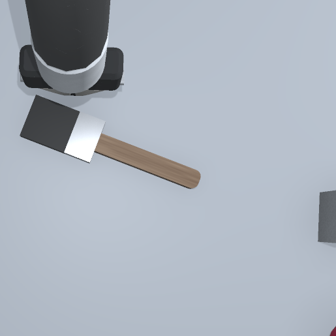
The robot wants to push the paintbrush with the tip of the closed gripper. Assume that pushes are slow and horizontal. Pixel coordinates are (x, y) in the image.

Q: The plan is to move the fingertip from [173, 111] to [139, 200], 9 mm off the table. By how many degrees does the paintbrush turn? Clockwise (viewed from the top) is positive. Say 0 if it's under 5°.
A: 32
